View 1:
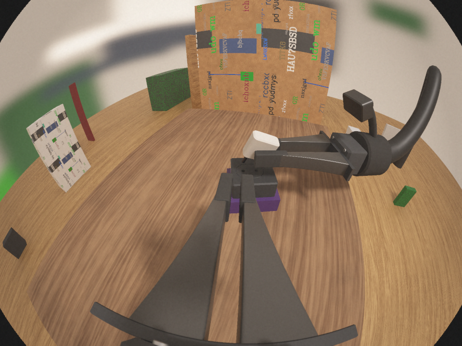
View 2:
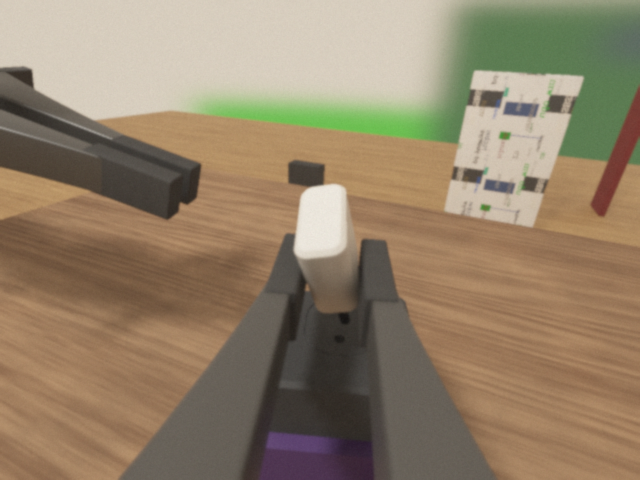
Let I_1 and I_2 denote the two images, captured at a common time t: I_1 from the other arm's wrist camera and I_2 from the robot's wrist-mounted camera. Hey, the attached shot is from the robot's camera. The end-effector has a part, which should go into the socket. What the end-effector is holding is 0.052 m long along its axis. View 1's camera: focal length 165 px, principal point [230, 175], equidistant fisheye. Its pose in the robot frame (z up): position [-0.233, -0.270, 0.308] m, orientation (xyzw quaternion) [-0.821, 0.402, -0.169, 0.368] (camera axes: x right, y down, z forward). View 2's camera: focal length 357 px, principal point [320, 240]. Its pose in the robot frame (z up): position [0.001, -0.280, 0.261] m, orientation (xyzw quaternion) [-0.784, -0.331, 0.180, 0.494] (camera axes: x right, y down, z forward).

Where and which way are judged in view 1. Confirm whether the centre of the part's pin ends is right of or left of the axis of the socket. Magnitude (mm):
1.6 mm left

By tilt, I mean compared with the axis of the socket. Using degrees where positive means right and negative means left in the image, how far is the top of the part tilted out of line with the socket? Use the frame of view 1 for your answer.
22°

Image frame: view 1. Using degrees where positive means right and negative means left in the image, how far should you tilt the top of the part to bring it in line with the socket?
-22°

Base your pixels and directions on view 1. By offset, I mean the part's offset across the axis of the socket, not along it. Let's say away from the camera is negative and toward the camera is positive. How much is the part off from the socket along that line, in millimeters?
-1.3 mm

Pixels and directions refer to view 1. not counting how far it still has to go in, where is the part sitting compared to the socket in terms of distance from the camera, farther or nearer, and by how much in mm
farther, 1.3 mm

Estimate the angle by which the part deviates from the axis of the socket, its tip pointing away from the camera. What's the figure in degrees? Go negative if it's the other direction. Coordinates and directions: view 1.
10

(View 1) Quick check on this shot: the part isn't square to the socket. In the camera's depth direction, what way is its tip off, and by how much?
Away from the camera, 10°

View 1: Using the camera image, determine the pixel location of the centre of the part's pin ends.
[249, 163]

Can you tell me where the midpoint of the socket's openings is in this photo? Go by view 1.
[249, 170]

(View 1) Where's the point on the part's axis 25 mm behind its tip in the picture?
[257, 152]

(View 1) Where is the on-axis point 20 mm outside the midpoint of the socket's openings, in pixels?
[250, 159]

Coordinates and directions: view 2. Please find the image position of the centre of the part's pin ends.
[345, 301]

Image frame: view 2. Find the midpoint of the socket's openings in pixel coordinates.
[339, 324]

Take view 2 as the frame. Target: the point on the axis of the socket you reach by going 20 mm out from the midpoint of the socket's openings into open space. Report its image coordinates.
[343, 287]

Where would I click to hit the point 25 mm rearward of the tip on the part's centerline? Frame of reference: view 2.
[335, 266]

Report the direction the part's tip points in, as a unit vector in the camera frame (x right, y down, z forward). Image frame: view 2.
[0.21, 0.68, 0.70]

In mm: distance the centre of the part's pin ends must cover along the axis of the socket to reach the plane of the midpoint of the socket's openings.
11.6 mm

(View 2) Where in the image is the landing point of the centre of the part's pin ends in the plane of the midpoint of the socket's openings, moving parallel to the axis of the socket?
[343, 322]

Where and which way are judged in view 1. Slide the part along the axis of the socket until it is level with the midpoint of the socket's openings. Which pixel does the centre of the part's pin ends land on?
[248, 170]
